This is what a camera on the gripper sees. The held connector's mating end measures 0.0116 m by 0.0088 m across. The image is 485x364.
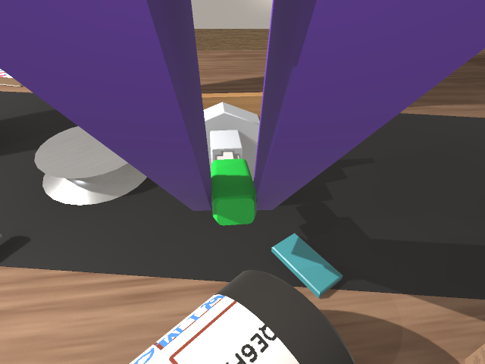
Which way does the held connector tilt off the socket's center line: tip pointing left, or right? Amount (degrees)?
right, 0.3°
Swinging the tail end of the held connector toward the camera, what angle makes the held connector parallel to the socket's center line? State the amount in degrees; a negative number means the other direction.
-14.8
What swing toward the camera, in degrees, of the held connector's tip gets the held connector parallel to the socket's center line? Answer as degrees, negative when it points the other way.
14.8
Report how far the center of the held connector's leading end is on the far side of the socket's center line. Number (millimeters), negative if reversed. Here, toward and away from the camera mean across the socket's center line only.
-1.3
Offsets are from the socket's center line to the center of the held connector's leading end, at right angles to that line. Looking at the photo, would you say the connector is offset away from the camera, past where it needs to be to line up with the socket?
No
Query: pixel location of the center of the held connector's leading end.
[227, 161]
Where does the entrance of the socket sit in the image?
[227, 160]
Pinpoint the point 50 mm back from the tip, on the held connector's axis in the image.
[234, 206]
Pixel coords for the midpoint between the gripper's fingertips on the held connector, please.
[232, 198]
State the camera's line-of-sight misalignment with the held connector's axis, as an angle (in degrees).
21.5°
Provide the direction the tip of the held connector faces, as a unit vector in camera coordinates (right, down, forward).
[-0.10, -0.42, 0.90]
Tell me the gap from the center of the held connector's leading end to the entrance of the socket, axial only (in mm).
2.5 mm
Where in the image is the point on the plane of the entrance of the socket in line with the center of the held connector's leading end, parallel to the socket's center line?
[227, 158]
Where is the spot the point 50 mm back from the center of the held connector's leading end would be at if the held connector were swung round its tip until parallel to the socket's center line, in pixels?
[239, 230]
